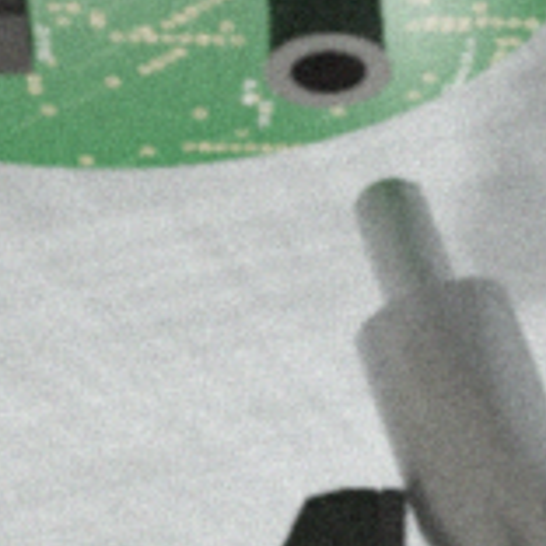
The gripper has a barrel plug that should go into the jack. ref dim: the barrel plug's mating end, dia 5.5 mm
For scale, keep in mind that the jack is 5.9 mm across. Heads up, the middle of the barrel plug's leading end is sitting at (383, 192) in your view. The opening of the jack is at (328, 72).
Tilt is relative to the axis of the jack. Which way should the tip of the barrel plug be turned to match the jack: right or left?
Right
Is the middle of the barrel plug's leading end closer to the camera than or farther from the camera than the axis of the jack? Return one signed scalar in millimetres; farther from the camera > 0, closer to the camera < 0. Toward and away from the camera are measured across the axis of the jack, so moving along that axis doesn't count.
1.1
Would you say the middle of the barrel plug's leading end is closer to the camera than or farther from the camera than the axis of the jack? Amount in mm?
Farther, 1.1 mm
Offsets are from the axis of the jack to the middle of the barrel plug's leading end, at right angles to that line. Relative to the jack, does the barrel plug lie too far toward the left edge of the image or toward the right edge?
It lies too far toward the right edge.
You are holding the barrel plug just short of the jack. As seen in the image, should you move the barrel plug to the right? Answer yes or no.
No
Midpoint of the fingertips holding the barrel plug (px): (496, 495)
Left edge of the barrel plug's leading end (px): (358, 199)
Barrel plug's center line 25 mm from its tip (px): (498, 499)
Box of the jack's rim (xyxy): [289, 49, 367, 94]
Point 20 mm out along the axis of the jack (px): (340, 311)
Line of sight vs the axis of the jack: 56°
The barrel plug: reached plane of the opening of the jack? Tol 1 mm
No
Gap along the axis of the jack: 10.0 mm
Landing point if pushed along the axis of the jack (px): (376, 77)
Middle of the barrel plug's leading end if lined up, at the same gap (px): (334, 187)
